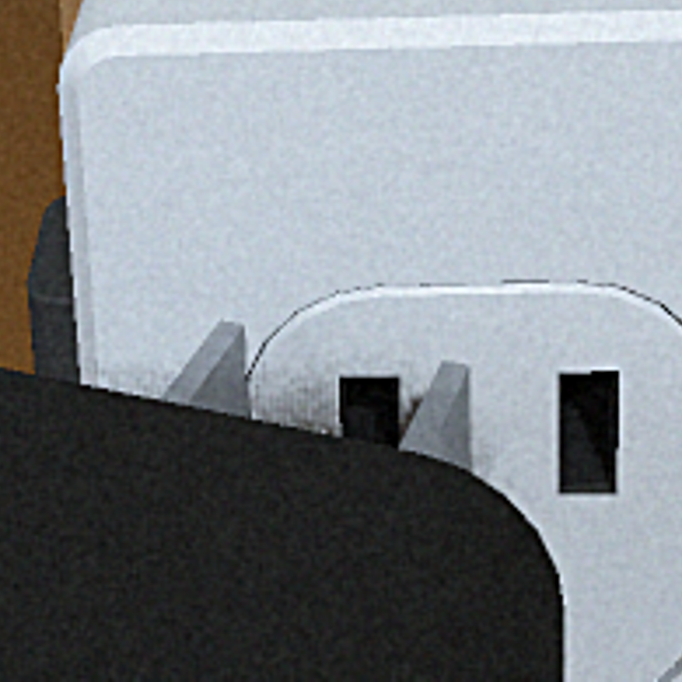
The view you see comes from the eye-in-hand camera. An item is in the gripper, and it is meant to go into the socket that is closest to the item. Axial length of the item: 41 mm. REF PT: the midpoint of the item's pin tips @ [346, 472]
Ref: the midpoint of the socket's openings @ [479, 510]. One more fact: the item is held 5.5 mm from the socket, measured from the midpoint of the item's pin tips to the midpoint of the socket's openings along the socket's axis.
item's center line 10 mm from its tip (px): [284, 588]
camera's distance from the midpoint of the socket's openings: 10.6 cm
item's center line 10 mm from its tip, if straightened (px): [354, 600]
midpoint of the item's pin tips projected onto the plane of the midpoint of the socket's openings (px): [343, 412]

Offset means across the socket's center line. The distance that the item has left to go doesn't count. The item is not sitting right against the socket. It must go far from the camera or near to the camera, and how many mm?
Far from the camera, by 7.5 mm.

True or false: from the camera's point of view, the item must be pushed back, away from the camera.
True

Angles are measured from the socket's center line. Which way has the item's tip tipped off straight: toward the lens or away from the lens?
Away from the lens, by 3°.

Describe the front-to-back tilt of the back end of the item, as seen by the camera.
Leaning toward the camera

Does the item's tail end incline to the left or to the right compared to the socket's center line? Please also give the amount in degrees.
20° left

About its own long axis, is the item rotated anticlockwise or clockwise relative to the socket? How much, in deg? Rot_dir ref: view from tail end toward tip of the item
0°
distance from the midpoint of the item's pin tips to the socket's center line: 10.5 mm
